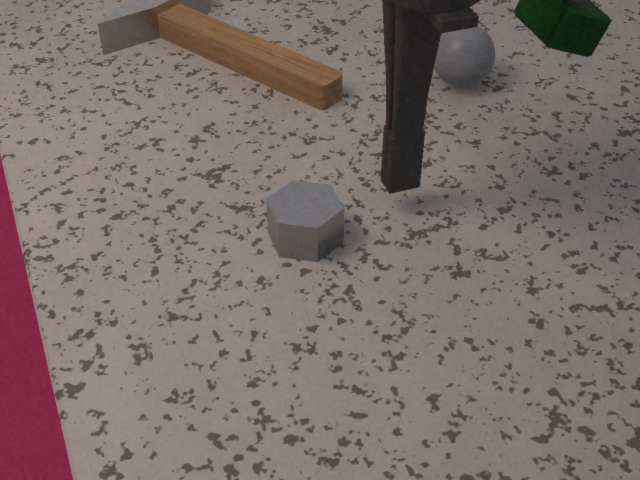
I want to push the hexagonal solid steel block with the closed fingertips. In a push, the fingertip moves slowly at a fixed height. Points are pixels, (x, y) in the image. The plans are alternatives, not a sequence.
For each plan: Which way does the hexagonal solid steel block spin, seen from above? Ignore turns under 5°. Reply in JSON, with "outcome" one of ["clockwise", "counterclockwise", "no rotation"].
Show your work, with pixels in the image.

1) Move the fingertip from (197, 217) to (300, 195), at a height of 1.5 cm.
Center of mass: (305, 220)
Looking along the push, its line passes 2.0 cm left of the center of mass.
Pushing on the left turns it clockwise.
Answer: {"outcome": "clockwise"}

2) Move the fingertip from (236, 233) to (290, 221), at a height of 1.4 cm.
Center of mass: (305, 220)
The line of the push goes through the center of mass.
That leaves almost no lever to turn it.
Answer: {"outcome": "no rotation"}

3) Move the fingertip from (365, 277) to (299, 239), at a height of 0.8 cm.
Center of mass: (305, 220)
Looking along the push, its line passes 1.0 cm left of the center of mass.
Pushing on the left turns it clockwise.
Answer: {"outcome": "clockwise"}

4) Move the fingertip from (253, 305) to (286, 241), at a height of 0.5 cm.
Center of mass: (305, 220)
Looking along the push, its line passes 0.8 cm left of the center of mass.
Pushing on the left turns it clockwise.
Answer: {"outcome": "clockwise"}

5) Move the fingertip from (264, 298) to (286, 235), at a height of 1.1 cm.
Center of mass: (305, 220)
Looking along the push, its line passes 0.8 cm left of the center of mass.
Pushing on the left turns it clockwise.
Answer: {"outcome": "clockwise"}

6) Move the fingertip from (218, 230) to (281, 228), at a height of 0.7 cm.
Center of mass: (305, 220)
The line of the push goes through the center of mass.
That leaves almost no lever to turn it.
Answer: {"outcome": "no rotation"}
